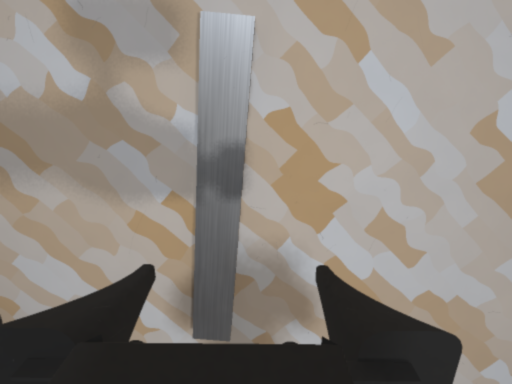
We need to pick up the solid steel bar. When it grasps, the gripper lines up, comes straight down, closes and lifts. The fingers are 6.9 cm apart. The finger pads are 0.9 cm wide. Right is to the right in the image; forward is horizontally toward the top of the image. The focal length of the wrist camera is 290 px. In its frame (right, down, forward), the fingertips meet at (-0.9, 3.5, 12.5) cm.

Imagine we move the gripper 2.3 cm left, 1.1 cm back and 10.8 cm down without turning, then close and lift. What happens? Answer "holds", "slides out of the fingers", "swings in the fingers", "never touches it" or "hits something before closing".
holds

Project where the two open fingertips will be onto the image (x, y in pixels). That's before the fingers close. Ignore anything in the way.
(174, 205) and (261, 205)

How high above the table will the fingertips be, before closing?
0.7 cm

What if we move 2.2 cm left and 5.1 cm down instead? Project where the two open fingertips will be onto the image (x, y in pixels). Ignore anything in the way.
(147, 222) and (262, 222)

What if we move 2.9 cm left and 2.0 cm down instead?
(111, 248) and (250, 249)

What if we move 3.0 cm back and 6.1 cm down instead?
(191, 257) and (295, 258)

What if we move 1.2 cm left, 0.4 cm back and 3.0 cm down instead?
(153, 245) and (282, 246)
